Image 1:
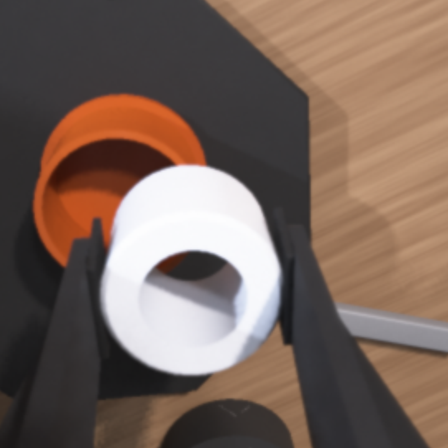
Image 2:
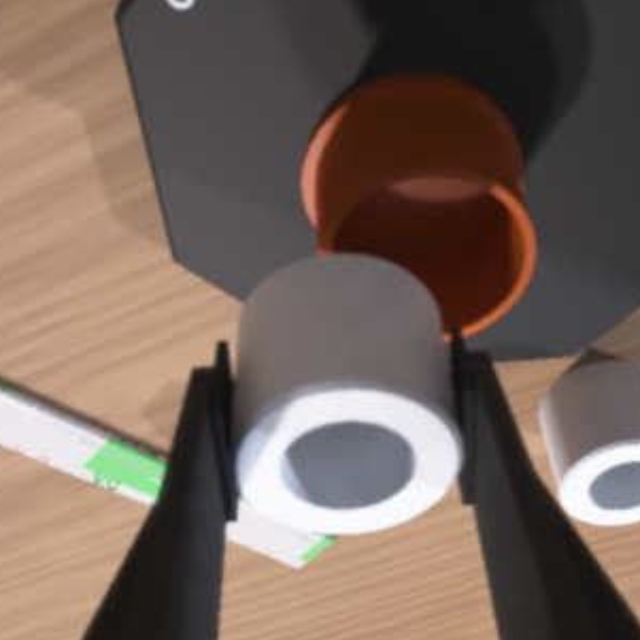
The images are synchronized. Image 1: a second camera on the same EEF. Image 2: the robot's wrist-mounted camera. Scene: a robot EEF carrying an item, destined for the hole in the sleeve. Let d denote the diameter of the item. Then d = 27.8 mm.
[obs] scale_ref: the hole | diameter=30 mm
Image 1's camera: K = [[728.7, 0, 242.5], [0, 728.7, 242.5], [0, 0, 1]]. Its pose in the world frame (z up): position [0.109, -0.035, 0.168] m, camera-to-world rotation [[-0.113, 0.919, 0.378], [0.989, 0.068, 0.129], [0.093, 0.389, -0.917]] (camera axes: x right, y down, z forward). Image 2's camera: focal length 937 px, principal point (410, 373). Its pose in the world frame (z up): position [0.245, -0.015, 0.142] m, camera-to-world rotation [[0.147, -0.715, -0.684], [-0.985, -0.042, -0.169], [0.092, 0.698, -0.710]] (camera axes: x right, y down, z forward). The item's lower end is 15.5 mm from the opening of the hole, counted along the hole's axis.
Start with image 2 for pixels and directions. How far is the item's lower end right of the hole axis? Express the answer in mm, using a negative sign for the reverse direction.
-13.5
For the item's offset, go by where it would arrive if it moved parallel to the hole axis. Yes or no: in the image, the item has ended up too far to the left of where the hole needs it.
Yes
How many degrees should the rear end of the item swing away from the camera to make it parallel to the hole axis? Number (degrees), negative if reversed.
0
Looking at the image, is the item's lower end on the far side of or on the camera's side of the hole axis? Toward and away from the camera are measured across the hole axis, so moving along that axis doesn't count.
Camera's side
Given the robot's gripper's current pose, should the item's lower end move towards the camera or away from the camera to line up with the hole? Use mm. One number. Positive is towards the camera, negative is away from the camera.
-1.6
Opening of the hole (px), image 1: (119, 211)
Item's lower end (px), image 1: (189, 239)
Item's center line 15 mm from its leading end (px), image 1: (192, 275)
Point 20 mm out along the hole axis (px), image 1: (111, 252)
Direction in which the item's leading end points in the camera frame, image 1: [-0.09, -0.39, 0.92]
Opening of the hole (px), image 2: (427, 263)
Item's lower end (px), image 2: (340, 335)
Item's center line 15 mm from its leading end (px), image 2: (344, 415)
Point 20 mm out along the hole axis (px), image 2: (442, 355)
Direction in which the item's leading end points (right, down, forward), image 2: [-0.09, -0.70, 0.71]
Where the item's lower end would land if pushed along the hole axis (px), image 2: (336, 265)
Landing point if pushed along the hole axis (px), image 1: (187, 210)
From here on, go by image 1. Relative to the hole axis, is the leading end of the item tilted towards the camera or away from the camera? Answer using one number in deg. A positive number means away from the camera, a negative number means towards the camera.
0
